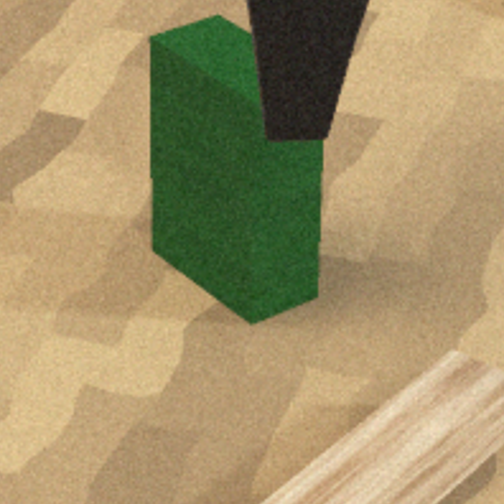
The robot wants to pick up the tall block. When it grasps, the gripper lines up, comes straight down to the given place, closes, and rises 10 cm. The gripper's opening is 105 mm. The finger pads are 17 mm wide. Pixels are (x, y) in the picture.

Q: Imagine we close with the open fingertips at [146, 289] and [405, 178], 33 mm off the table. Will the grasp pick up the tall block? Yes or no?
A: Yes
